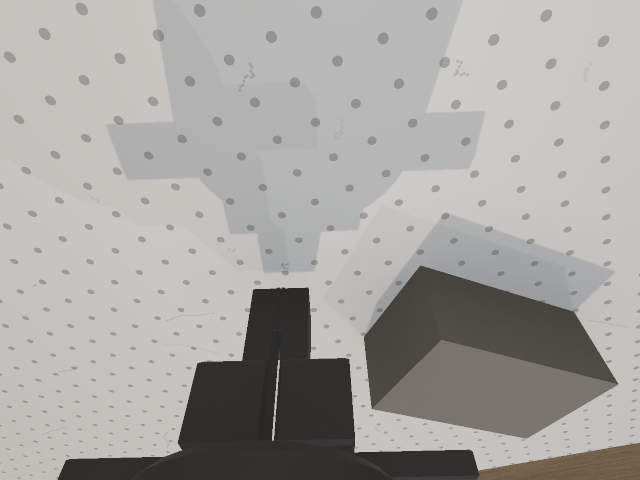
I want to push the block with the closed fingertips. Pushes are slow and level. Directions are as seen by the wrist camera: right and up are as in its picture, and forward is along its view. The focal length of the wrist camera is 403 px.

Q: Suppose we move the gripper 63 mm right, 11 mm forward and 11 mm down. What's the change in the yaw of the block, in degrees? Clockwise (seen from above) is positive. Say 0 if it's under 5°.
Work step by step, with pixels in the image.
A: The push goes from (283, 303) to (462, 330).
In the image, it goes mostly right.
The center of mass is at (477, 358). Projected to the push's height, it's at (475, 351).
The push's line passes above the center of mass.
Pushing right, above the center of mass, turns it clockwise.
Answer: 11
